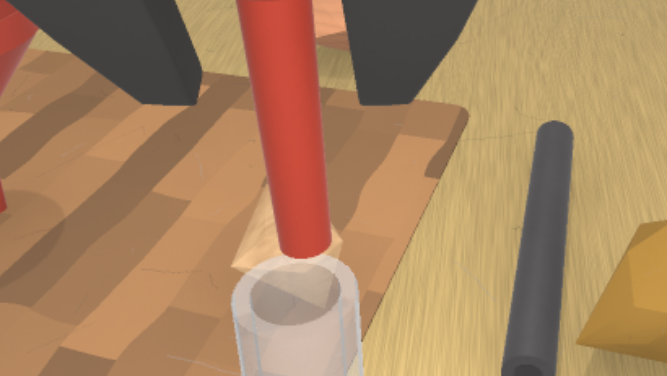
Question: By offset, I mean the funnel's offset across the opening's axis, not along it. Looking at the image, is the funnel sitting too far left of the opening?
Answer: No
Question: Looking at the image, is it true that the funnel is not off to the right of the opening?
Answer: No
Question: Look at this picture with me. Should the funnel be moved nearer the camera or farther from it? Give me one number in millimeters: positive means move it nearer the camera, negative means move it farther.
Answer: -2.4 mm
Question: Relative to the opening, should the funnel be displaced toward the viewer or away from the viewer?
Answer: Away from the viewer
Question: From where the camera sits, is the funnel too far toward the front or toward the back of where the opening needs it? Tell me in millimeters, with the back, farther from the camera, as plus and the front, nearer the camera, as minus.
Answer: -2.4 mm
